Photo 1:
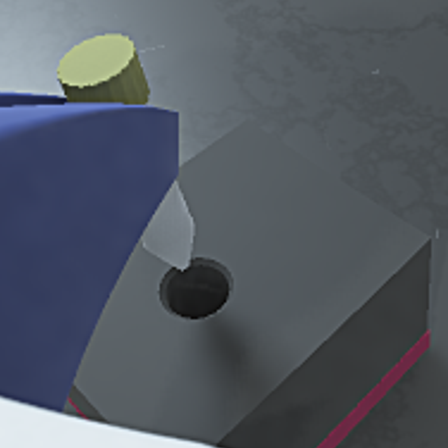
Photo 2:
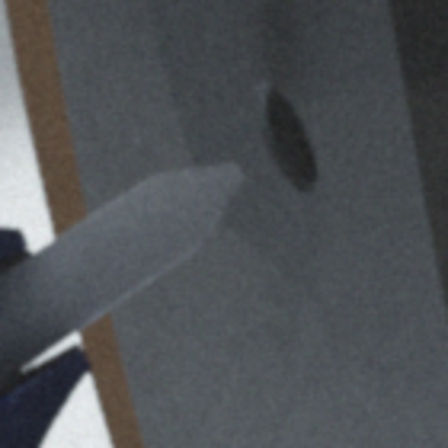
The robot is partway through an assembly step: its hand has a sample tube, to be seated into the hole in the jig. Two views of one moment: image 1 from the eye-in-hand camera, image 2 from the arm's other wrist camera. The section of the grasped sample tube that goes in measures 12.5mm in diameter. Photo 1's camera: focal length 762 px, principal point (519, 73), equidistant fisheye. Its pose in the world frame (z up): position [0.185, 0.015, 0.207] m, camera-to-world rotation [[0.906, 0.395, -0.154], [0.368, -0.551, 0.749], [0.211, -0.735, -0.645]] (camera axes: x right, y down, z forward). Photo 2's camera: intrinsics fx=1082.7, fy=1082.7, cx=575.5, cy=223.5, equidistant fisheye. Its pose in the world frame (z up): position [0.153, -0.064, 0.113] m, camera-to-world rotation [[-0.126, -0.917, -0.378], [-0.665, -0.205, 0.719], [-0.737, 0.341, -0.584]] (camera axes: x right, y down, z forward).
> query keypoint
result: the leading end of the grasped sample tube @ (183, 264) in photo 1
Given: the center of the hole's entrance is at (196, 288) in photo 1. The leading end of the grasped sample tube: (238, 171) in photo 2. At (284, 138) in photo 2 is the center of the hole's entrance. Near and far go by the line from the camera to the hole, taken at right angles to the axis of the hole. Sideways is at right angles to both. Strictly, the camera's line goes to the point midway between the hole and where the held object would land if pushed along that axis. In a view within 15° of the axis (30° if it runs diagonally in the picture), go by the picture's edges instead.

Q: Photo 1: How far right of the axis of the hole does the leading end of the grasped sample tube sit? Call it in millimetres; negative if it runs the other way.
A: -1.2
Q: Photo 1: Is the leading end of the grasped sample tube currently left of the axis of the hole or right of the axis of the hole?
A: Left
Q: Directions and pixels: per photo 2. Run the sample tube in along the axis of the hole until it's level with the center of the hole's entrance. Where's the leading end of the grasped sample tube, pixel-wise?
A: (288, 146)
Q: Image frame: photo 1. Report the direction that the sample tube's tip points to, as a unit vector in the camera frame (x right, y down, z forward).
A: [-0.01, 0.79, 0.62]
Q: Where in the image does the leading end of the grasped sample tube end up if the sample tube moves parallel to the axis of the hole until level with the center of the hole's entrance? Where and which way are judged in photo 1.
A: (190, 287)
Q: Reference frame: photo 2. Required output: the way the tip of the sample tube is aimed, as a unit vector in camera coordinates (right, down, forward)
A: [0.68, -0.53, 0.51]
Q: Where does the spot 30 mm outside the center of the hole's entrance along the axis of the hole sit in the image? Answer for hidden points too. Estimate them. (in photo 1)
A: (169, 203)
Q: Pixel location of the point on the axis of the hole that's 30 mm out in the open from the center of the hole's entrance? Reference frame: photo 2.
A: (109, 226)
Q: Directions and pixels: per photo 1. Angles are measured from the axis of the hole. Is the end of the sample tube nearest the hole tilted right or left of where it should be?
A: right
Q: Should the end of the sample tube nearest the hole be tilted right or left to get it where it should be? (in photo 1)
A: left
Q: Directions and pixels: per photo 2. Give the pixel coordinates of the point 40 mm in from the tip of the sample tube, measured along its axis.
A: (12, 321)
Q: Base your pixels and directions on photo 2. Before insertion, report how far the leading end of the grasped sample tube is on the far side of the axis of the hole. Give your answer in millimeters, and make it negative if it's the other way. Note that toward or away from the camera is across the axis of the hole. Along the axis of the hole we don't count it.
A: -0.2
